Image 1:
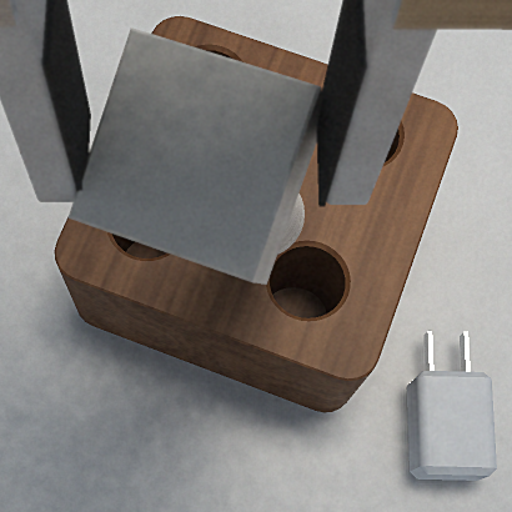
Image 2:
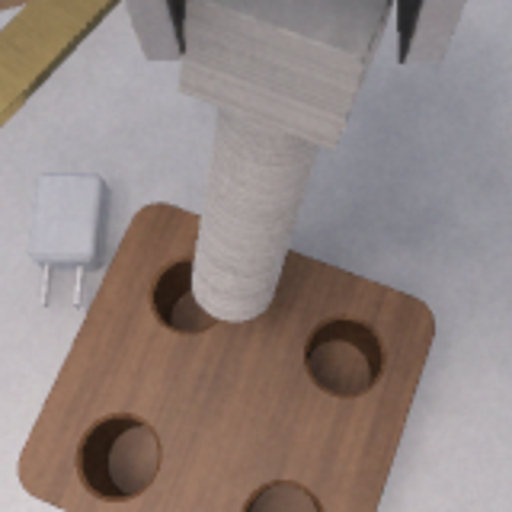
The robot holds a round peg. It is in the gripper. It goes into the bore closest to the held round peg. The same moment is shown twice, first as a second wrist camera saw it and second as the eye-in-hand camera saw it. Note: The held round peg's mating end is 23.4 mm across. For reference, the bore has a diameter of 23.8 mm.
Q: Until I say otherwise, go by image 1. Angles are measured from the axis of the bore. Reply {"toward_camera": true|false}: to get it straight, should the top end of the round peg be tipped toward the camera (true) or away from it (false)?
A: {"toward_camera": false}

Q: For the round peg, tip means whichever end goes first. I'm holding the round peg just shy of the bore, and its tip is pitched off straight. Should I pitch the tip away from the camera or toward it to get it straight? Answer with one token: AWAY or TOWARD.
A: TOWARD

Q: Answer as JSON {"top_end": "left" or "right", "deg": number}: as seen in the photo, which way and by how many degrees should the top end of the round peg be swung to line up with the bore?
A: {"top_end": "right", "deg": 5}

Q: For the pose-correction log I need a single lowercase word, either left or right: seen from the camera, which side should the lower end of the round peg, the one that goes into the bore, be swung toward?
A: left

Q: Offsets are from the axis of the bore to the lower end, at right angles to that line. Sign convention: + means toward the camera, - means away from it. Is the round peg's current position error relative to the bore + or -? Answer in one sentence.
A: The error is -.

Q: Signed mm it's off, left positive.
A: 17.7 mm
